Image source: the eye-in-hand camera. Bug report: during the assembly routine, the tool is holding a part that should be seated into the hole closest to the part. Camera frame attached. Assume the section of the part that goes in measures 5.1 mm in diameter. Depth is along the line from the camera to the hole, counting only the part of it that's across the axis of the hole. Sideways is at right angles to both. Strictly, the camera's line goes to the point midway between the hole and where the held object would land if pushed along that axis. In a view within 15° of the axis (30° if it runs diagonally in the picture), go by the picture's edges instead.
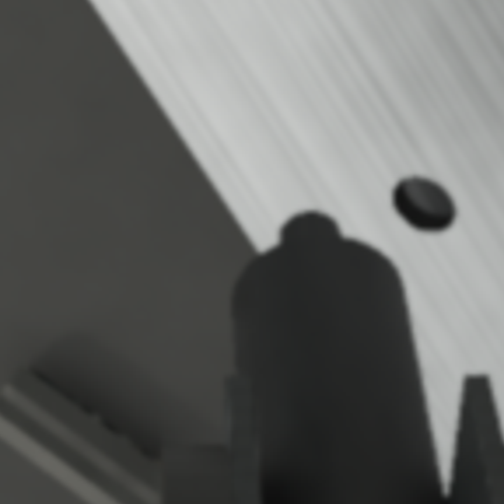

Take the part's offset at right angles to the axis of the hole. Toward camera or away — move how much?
1.4 mm away from the camera.

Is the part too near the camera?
Yes

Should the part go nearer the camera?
No

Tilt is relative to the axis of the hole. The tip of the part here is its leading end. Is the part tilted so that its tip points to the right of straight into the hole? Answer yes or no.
no

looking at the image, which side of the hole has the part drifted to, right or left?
left

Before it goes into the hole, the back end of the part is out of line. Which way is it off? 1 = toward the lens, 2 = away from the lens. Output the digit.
1
